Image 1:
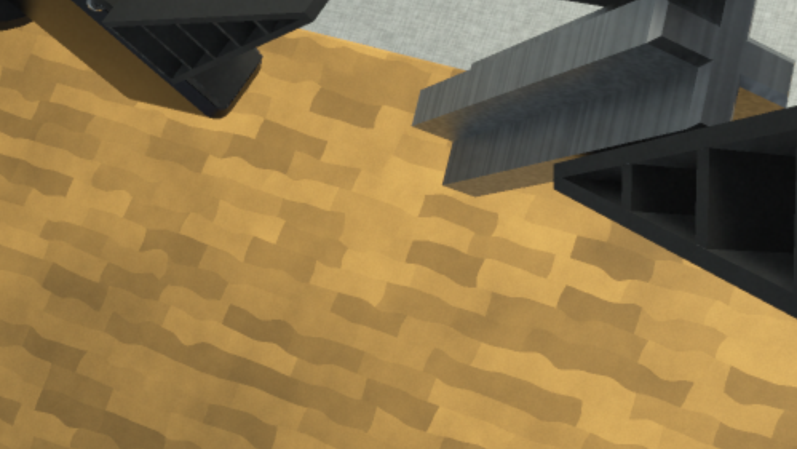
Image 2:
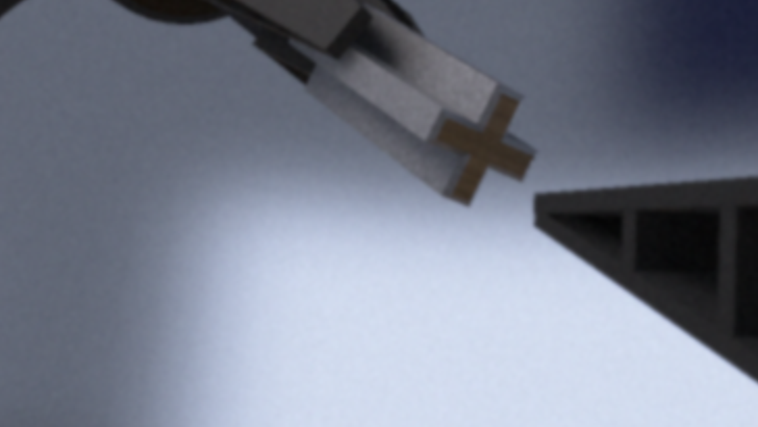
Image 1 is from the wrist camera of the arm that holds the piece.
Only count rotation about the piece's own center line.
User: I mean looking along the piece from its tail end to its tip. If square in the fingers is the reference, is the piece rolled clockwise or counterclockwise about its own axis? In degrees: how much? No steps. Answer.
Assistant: clockwise, 14 degrees
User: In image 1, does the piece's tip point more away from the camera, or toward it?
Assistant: away
